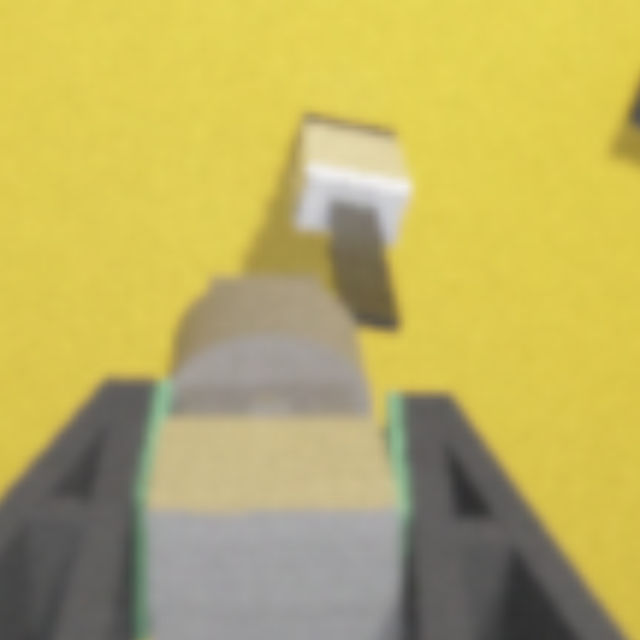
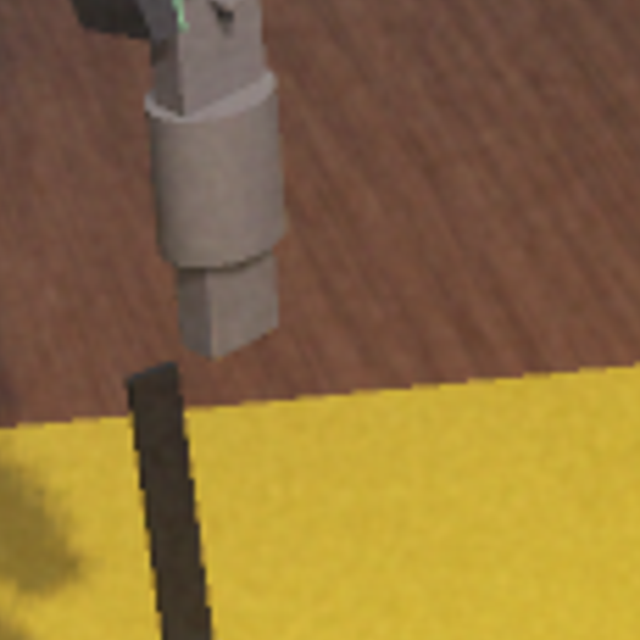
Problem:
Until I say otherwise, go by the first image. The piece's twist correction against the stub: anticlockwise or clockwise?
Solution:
The twist correction is clockwise.

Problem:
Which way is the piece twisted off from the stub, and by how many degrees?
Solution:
Counterclockwise, 12.8°

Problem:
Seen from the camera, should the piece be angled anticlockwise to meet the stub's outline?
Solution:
No

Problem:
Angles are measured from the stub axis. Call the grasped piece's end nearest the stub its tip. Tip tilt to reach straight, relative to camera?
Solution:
4.5° toward the camera.

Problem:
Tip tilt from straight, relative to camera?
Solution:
4.5° away from the camera.

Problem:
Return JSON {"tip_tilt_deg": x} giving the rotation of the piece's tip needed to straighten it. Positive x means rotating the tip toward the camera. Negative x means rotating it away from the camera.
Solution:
{"tip_tilt_deg": 4.5}

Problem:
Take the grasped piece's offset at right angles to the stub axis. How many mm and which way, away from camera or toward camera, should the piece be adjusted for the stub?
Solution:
3.8 mm away from the camera.

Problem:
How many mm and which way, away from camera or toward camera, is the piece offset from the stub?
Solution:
3.8 mm toward the camera.

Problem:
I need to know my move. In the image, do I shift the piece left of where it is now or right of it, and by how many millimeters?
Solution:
Right of it, 11.8 mm

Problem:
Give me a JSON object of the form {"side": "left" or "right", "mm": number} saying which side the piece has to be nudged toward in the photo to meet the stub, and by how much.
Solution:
{"side": "right", "mm": 11.8}
